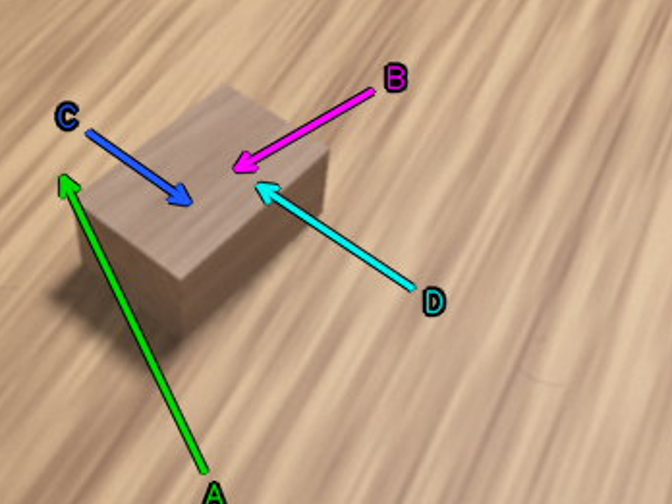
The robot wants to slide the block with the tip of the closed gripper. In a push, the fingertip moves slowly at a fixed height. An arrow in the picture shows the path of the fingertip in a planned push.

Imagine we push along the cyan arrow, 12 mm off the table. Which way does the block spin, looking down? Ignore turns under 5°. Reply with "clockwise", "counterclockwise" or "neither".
counterclockwise
